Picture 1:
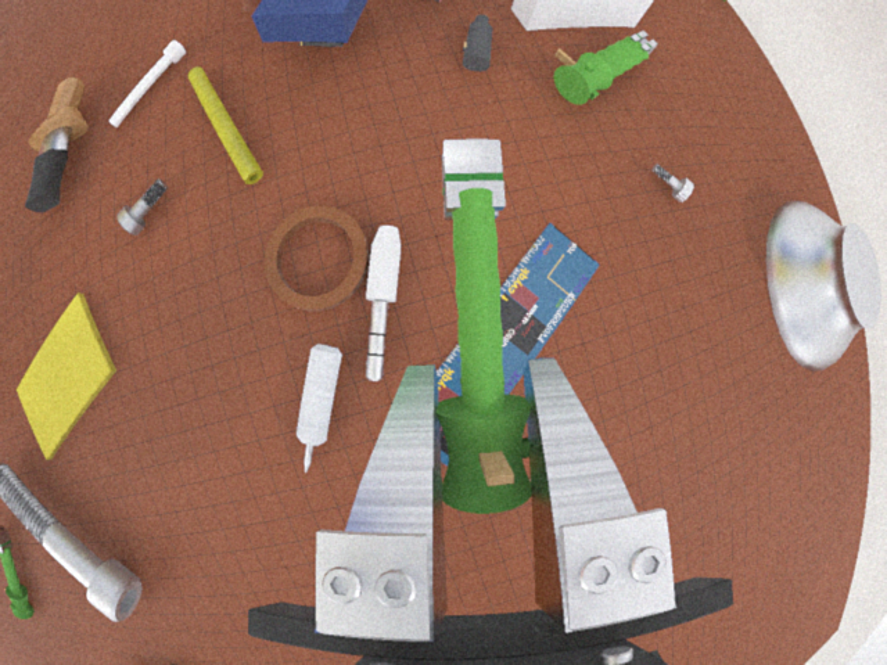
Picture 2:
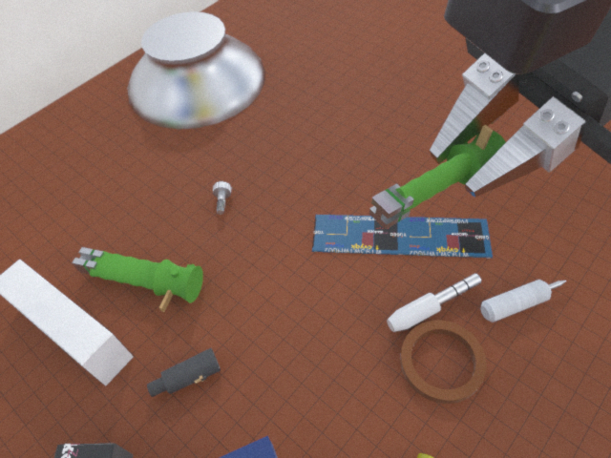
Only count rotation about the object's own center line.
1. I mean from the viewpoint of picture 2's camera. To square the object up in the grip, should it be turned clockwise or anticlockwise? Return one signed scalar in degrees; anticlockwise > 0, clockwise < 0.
-5
